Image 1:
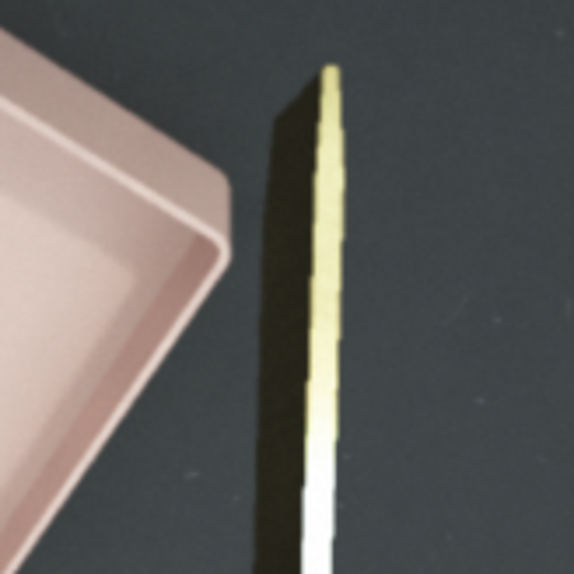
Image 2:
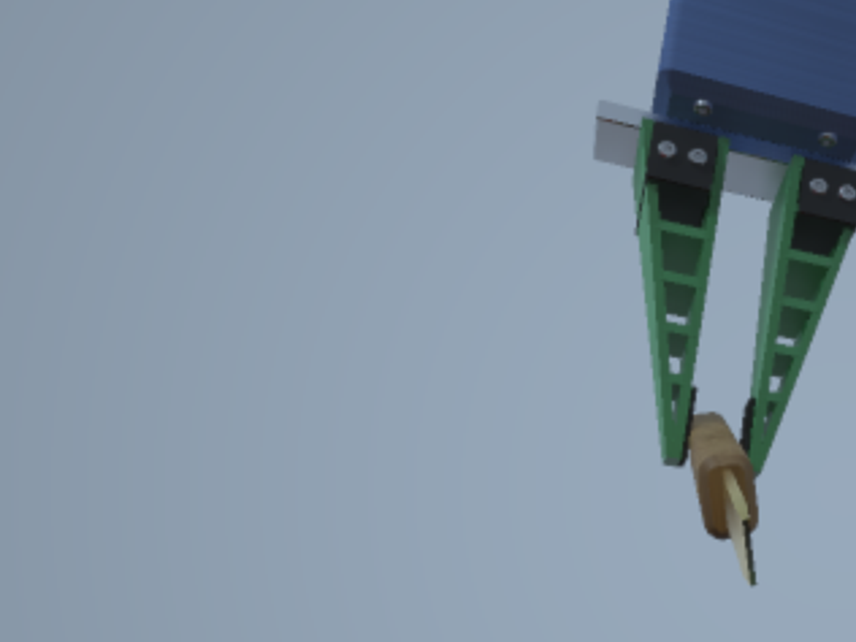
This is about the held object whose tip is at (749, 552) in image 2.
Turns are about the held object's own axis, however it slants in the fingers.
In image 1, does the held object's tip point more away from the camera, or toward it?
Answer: away

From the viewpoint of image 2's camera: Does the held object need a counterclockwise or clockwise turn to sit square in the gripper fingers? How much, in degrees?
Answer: clockwise, 17 degrees
